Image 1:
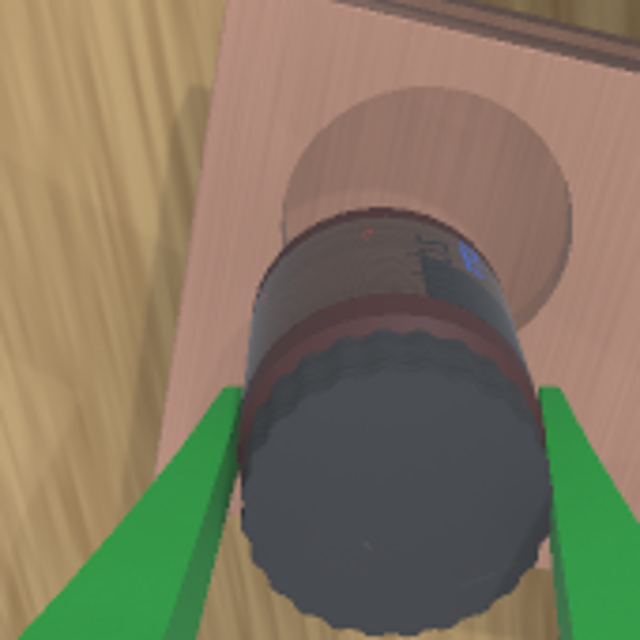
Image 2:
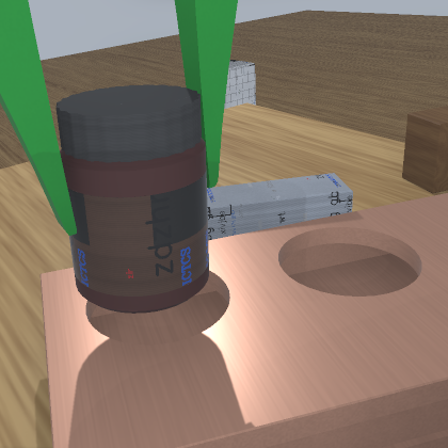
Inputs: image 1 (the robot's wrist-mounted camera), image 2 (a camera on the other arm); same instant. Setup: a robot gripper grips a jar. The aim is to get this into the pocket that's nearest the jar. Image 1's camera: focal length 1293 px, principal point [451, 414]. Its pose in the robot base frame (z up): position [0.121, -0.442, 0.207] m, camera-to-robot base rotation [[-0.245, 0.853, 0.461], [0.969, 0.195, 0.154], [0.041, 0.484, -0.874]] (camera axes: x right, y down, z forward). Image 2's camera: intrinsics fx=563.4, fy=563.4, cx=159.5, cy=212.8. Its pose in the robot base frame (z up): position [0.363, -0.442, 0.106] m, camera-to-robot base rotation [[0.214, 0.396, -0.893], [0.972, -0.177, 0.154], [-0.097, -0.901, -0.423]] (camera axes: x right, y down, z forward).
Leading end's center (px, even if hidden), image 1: [380, 324]
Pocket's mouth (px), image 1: [427, 231]
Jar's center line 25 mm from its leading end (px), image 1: [387, 393]
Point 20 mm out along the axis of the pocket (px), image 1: [430, 277]
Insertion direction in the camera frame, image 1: [-0.04, -0.48, 0.87]
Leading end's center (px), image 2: [143, 279]
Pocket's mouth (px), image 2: [157, 298]
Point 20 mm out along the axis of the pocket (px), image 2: [151, 248]
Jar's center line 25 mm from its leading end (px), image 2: [137, 207]
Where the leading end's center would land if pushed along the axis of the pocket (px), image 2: [148, 321]
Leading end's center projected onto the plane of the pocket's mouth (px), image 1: [380, 286]
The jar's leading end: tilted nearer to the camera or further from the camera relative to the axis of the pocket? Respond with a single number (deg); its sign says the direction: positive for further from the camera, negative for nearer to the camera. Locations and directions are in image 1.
+1
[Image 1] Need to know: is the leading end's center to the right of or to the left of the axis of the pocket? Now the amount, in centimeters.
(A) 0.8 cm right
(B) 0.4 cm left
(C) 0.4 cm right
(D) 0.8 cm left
D
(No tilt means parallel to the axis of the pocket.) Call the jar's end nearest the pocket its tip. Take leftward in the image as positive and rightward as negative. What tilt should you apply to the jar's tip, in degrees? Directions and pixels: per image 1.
-3°
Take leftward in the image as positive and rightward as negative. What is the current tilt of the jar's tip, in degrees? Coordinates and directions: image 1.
3°
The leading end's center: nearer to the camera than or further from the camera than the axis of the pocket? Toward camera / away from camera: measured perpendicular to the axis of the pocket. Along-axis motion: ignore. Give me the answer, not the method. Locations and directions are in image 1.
Further
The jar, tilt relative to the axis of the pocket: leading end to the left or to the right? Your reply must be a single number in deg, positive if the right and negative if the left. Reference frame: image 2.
-2
